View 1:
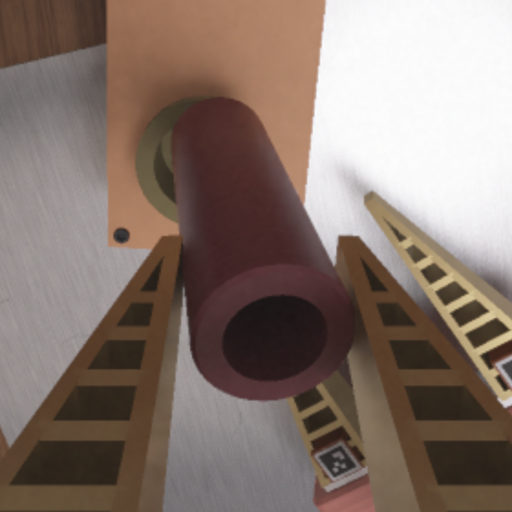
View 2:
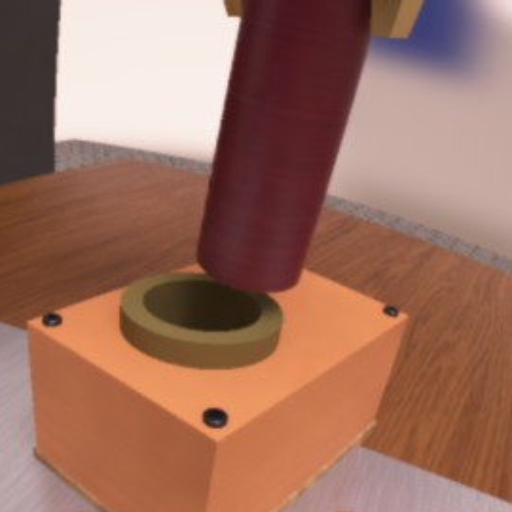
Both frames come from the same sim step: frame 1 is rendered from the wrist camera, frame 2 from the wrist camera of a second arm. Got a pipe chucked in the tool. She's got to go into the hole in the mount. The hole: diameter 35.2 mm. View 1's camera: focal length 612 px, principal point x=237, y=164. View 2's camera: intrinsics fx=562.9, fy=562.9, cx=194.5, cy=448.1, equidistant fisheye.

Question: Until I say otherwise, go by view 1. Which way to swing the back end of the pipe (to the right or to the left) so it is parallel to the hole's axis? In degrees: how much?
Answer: Left, 8 degrees

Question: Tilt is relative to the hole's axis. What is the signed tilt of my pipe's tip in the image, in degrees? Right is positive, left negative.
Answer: -8°

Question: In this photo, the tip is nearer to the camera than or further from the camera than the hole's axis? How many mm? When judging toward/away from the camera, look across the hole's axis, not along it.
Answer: Nearer, 13.2 mm

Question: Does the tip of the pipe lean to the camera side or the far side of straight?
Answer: It leans to the camera side, by 4°.

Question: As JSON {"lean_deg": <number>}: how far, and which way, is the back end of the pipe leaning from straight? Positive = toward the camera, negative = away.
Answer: {"lean_deg": -4}
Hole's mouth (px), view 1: x=203, y=166
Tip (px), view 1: x=218, y=143
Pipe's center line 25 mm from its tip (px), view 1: x=227, y=174
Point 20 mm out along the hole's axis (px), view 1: x=199, y=186
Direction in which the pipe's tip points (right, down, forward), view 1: [-0.14, -0.40, 0.91]
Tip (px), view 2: x=248, y=263
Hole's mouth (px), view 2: x=202, y=303
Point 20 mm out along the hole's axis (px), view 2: x=210, y=239
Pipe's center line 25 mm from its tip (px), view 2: x=267, y=187
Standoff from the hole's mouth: 11.9 mm
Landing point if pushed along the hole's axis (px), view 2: x=243, y=299
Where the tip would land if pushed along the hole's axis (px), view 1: x=219, y=133

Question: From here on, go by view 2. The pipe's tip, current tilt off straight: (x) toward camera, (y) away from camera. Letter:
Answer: y
